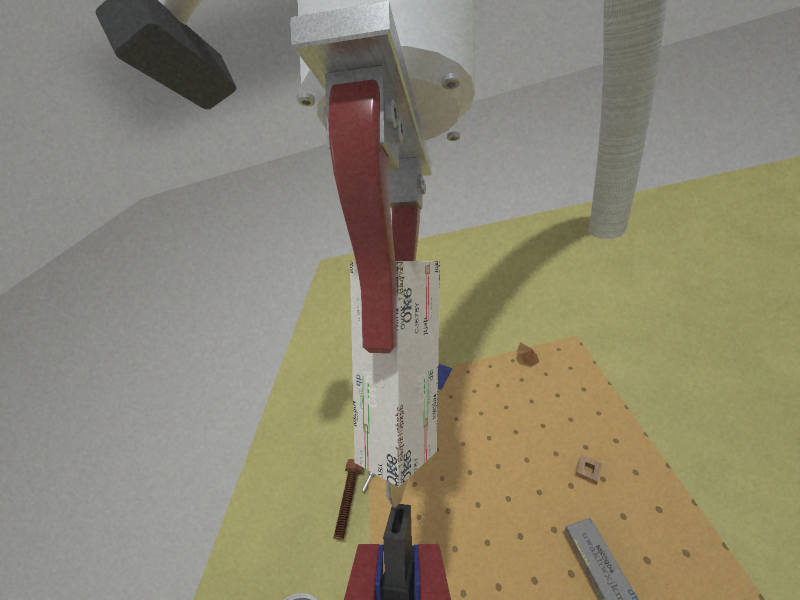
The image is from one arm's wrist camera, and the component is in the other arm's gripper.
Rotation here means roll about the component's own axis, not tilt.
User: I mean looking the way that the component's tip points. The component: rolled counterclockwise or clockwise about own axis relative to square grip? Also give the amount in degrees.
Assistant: clockwise, 27 deg

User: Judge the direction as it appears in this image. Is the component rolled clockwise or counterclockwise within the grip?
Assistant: clockwise

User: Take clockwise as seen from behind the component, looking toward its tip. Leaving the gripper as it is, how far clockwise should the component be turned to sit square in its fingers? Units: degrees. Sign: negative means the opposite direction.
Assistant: -27
